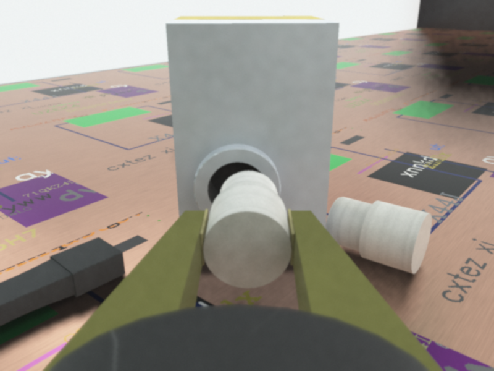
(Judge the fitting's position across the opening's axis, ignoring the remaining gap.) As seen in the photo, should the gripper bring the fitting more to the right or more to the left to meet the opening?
It should bring it more to the left.
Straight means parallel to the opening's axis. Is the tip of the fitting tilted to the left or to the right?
The tip is tilted to the right.
